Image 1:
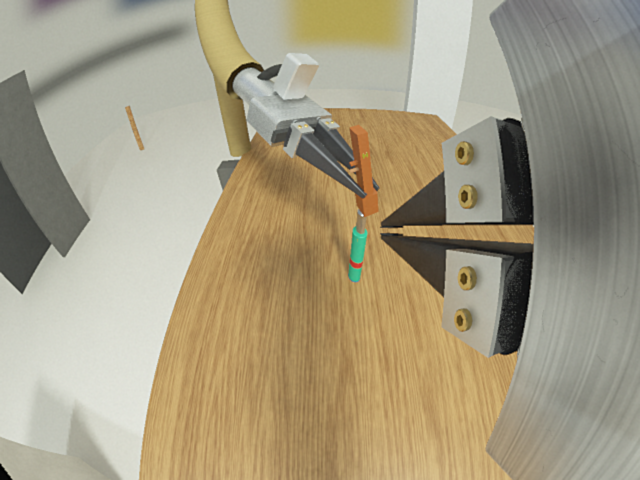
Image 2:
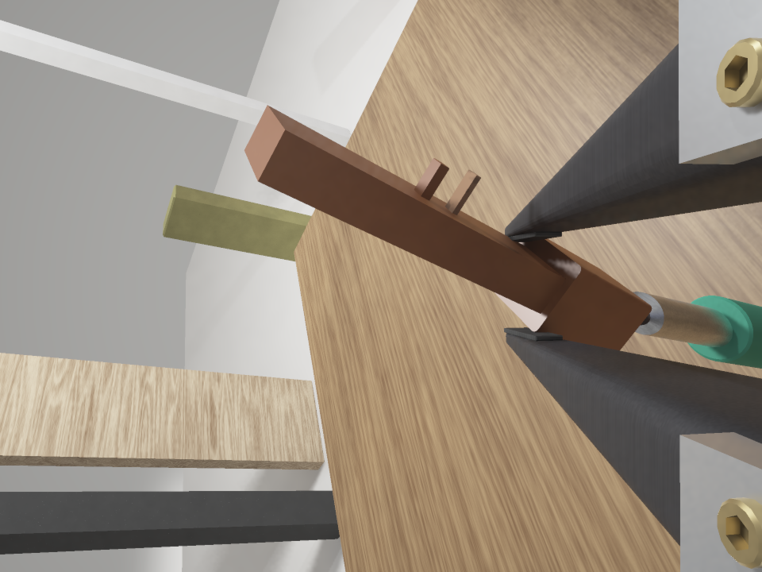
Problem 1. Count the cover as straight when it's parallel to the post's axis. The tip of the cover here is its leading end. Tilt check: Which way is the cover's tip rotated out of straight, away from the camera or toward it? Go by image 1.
The tip is rotated 7° away from the camera.
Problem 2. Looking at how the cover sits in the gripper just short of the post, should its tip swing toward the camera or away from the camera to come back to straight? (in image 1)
Its tip should swing 7° toward the camera.
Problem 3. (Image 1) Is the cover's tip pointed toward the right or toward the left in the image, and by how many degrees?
Toward the right, 9°
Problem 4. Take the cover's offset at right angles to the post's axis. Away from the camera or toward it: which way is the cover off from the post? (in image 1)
toward
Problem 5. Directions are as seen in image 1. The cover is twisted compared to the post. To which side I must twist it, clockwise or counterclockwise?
Counterclockwise
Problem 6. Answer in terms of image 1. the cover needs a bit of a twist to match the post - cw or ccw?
ccw
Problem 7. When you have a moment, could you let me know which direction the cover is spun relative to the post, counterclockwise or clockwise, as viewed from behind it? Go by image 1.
Clockwise
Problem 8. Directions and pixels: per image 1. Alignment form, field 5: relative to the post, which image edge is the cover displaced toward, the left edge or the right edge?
Right edge
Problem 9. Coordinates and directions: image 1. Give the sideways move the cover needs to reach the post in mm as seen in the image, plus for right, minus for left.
-5 mm
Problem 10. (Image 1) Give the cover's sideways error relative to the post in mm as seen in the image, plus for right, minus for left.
+5 mm
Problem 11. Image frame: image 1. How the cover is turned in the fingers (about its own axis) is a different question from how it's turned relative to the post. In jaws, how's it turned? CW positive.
+30°
